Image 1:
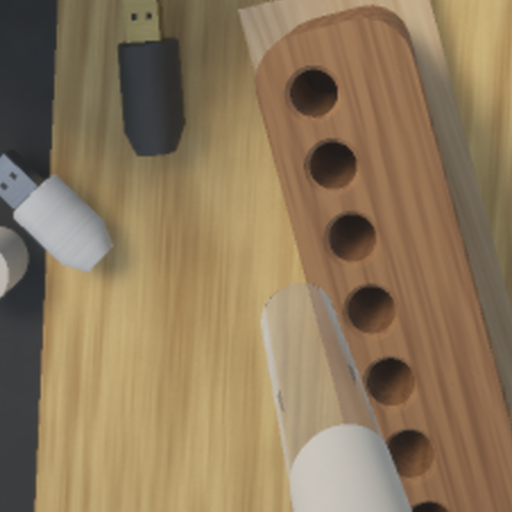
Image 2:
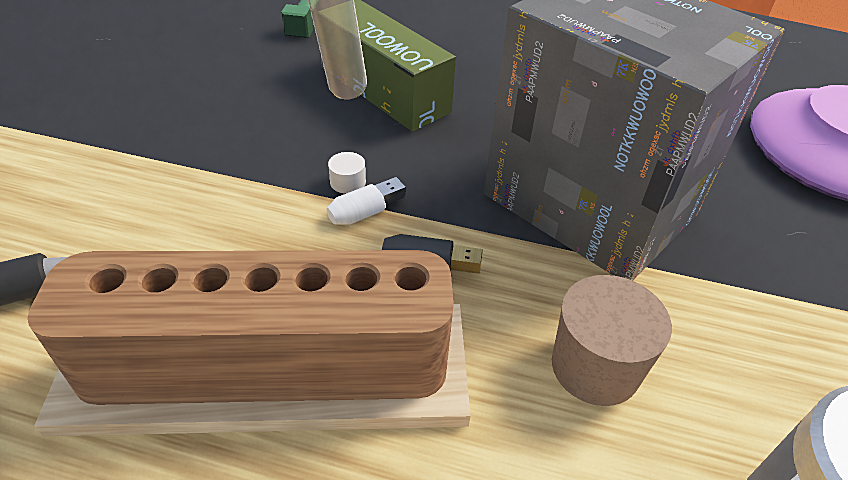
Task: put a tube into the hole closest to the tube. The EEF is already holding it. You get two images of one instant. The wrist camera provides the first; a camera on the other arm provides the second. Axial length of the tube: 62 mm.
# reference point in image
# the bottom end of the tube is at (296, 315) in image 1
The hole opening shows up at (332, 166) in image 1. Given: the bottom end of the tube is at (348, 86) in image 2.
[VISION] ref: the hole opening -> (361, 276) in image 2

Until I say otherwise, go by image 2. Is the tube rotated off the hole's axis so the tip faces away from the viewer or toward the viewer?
Away
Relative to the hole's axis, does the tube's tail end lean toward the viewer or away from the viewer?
Toward
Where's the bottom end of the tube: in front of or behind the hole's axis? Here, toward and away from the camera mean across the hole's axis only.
In front
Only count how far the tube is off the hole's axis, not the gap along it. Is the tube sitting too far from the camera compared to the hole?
No
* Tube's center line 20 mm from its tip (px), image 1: (322, 406)
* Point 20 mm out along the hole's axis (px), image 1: (323, 196)
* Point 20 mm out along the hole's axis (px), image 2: (358, 230)
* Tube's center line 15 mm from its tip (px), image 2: (338, 35)
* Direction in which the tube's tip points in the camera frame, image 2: [0.02, 0.51, 0.86]
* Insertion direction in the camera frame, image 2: [-0.05, 0.70, 0.71]
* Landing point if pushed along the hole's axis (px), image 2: (360, 279)
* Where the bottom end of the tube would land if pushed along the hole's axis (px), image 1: (339, 167)
